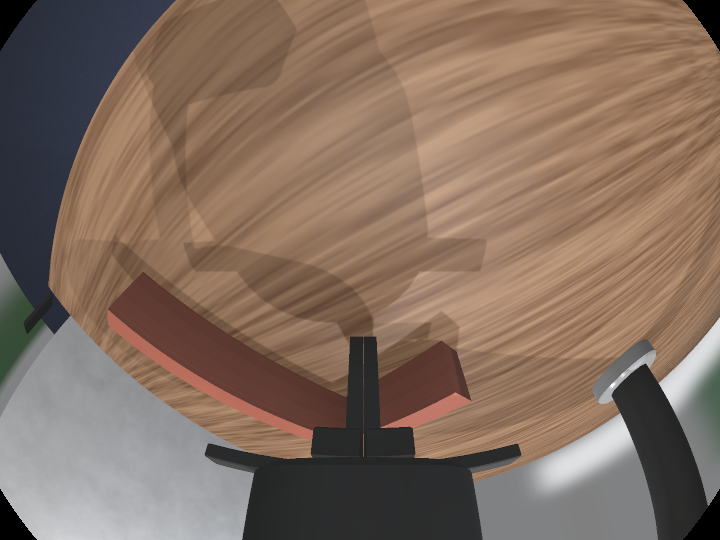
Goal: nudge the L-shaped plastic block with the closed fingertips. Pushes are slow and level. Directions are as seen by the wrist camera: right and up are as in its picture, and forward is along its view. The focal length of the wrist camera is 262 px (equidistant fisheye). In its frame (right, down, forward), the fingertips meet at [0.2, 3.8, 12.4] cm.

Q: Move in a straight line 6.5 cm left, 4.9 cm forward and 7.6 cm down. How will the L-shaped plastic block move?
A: It slides, and turns clockwise by about 30° (seen from above).
